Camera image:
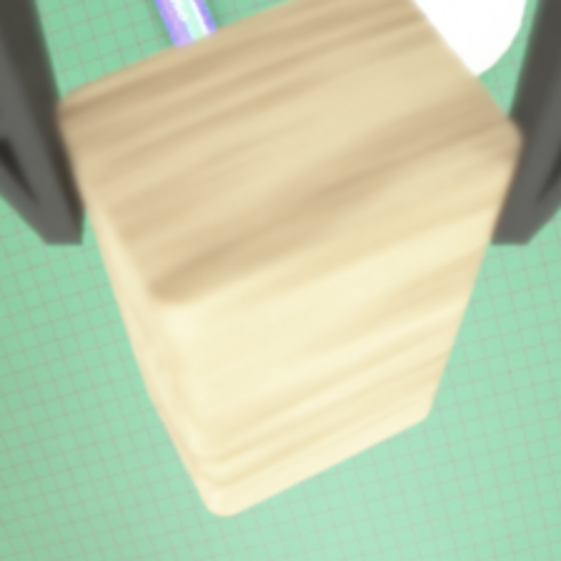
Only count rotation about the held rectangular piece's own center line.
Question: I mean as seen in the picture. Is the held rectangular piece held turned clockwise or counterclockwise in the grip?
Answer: counterclockwise
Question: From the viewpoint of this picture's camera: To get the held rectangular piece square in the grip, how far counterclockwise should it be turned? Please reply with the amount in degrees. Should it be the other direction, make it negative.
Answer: -27
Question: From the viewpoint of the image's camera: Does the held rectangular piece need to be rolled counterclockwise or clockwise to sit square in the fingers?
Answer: clockwise
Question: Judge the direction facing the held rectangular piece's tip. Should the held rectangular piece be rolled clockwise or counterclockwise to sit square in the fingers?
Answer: counterclockwise
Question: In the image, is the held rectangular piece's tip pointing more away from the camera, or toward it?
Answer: away
